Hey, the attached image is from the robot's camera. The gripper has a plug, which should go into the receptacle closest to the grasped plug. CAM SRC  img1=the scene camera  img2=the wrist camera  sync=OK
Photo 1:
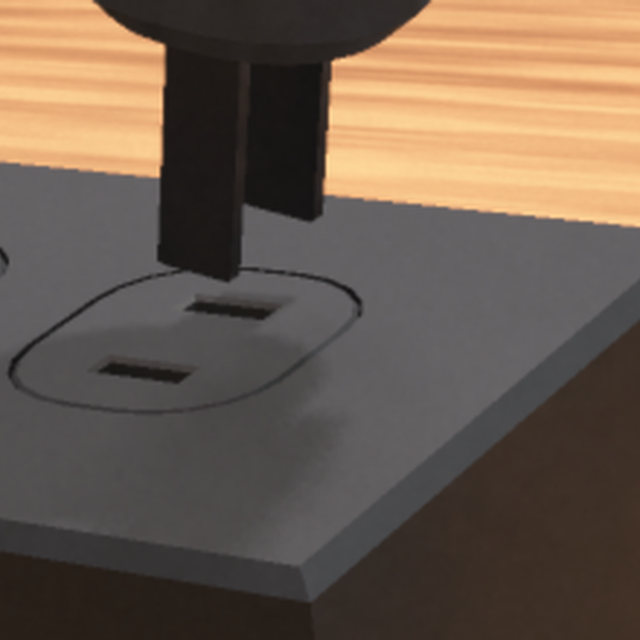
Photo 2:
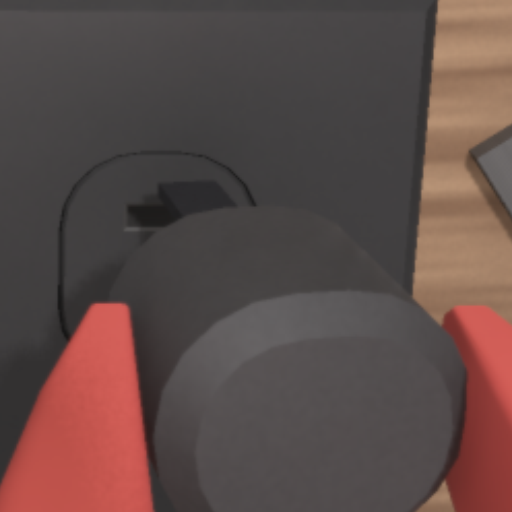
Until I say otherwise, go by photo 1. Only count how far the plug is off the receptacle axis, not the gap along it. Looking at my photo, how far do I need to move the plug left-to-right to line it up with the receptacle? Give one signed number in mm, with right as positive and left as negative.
-4.8 mm

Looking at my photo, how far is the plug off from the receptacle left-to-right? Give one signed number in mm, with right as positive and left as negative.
+4.8 mm

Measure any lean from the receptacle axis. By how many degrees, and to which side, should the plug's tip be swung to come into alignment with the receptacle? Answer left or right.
8 degrees, right

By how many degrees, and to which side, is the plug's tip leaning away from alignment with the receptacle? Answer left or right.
8 degrees, left

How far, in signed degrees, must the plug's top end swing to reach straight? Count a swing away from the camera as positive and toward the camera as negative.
+5°

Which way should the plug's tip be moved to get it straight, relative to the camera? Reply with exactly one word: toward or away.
toward

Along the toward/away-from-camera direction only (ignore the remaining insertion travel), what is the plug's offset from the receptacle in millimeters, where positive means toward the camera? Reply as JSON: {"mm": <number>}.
{"mm": -3.6}
